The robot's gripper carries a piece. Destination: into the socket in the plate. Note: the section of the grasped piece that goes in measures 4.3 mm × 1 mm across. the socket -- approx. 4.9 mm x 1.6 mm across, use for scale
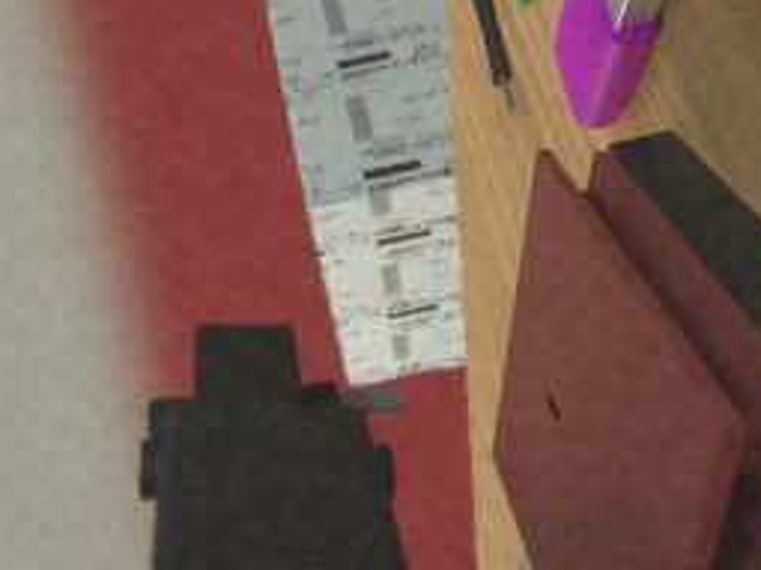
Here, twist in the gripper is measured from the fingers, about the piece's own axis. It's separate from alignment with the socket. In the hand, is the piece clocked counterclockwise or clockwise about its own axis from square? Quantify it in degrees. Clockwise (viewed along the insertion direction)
Unclear from this view: somewhere between 21 degrees clockwise and 16 degrees counterclockwise. A closer look or another angle would help.

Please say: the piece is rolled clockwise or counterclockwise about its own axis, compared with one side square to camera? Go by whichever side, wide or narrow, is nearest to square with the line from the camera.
Clockwise

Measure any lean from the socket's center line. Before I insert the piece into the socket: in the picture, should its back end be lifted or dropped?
Lifted

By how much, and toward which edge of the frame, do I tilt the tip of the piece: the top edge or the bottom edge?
6° toward the bottom edge

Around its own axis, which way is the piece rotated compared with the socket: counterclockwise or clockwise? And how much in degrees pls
Can't tell exactly from this view: probably between 25 degrees clockwise and 11 degrees counterclockwise. I'd look again from closer, or from another side.

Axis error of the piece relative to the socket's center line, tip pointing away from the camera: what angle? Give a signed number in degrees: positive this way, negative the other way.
-2

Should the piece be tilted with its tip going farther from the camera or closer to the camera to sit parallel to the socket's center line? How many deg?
2 degrees farther

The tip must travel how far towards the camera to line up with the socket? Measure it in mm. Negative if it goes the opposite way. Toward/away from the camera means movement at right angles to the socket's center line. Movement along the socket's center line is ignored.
-4
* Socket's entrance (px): (553, 407)
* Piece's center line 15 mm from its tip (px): (268, 411)
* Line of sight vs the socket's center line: 73 degrees
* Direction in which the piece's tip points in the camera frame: [0.99, -0.10, -0.05]
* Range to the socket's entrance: 14.1 cm
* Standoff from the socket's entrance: 18 mm
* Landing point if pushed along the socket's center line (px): (562, 400)
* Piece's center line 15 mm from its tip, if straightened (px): (267, 396)
